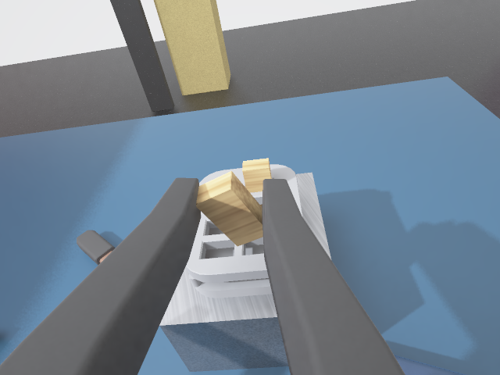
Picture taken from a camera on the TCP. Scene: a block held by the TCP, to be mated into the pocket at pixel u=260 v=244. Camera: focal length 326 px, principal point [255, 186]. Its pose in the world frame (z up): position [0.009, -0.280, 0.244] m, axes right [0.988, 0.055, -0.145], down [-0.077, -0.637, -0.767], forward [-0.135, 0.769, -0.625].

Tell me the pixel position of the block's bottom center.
[253, 231]
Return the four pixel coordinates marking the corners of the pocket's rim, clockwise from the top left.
[243, 237], [276, 234], [277, 251], [243, 254]
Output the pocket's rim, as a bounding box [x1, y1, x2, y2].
[243, 234, 277, 254]
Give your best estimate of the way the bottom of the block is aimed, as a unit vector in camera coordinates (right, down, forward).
[0.50, 0.62, 0.60]
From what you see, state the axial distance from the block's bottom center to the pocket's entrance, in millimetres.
24.7 mm
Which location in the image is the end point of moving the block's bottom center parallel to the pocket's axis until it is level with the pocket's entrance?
[261, 268]
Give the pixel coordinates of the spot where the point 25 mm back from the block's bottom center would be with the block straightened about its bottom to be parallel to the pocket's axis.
[243, 184]
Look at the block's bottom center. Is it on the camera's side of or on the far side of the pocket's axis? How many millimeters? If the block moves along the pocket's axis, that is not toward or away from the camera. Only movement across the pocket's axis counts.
Camera's side, 14.4 mm
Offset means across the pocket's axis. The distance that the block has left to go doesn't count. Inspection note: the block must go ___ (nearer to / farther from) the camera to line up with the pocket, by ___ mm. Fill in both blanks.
Farther from, 14.4 mm
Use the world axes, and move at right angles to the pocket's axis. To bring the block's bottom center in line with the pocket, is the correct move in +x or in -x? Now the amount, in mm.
-x, 1.4 mm
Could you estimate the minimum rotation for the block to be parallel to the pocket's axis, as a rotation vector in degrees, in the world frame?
[-5, 21, 0]
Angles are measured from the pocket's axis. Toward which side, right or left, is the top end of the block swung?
left
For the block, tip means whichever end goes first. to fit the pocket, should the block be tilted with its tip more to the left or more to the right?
left
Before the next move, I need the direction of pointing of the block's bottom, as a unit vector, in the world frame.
[0.37, 0.09, -0.93]
